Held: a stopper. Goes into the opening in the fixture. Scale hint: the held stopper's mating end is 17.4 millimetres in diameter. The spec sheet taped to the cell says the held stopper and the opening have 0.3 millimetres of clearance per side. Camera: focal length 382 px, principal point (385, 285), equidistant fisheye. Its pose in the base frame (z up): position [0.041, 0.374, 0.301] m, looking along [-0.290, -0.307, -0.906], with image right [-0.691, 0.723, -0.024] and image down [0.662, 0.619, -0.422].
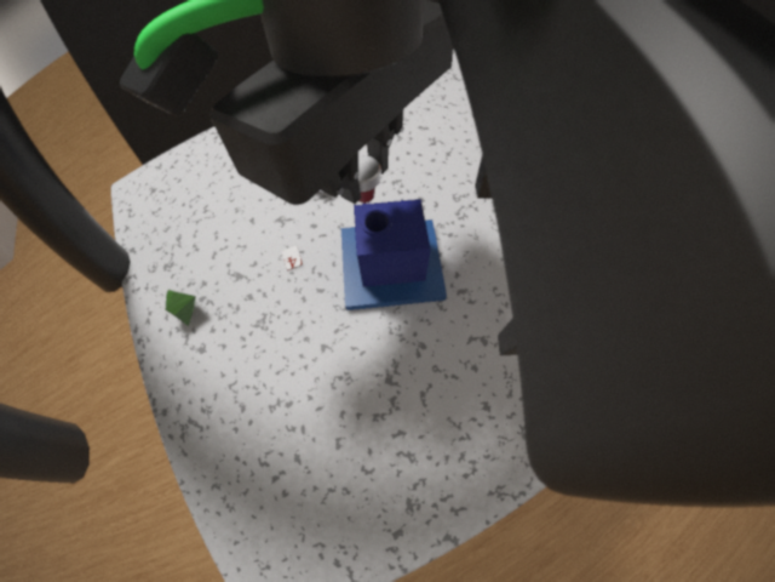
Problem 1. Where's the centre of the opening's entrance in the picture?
(376, 221)
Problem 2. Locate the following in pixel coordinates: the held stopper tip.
(365, 195)
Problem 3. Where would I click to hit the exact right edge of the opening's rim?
(388, 220)
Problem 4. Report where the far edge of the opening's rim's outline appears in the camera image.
(375, 212)
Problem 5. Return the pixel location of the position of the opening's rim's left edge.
(364, 223)
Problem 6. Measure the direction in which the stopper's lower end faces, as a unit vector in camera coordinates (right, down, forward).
[0.02, 0.42, 0.91]
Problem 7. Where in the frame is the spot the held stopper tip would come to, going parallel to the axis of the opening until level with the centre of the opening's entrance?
(366, 210)
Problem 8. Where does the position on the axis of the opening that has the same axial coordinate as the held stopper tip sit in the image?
(375, 207)
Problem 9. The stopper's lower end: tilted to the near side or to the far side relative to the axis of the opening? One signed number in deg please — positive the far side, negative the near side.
0
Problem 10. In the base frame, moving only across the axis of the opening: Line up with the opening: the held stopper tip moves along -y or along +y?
+y
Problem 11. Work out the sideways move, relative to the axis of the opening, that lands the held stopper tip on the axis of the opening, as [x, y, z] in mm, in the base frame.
[2.7, 13.1, 0.0]
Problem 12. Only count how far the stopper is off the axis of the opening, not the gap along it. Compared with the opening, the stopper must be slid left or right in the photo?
Right
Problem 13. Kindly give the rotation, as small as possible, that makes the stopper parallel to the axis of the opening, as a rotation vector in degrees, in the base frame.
[0, 0, 0]
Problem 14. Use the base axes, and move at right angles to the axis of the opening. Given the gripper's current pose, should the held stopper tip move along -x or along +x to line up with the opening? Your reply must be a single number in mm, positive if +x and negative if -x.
2.7
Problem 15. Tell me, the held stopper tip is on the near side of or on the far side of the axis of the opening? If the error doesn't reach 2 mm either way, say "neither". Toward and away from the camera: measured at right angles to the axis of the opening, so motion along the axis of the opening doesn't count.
far side
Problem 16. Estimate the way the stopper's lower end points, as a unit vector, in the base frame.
[0.00, 0.00, -1.00]
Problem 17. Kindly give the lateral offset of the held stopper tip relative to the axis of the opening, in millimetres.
13.3
